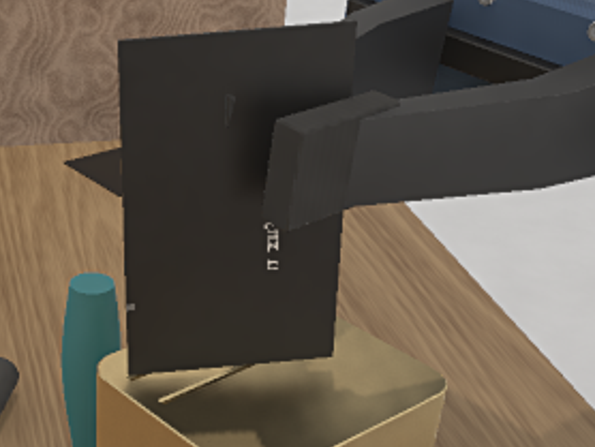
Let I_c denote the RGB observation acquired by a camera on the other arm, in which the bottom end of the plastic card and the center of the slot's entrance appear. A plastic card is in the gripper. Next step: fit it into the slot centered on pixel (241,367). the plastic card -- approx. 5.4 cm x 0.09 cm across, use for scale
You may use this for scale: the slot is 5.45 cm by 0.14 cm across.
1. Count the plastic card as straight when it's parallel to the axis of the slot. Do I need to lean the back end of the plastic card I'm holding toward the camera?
Yes.

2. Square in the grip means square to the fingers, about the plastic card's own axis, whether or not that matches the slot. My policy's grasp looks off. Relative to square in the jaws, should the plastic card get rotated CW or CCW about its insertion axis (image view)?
CCW

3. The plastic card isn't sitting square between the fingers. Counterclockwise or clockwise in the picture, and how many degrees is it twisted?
Clockwise, 30°

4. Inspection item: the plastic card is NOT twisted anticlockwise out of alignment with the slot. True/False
True

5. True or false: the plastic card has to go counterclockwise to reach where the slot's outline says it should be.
True.

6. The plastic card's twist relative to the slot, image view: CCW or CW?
CW

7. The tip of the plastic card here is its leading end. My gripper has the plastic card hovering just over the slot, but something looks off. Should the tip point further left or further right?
Further left.

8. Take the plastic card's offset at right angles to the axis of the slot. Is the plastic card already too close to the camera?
Yes

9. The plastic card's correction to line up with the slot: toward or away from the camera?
Away

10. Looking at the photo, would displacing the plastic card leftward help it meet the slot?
No

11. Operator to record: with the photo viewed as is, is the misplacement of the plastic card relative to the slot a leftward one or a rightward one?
Leftward
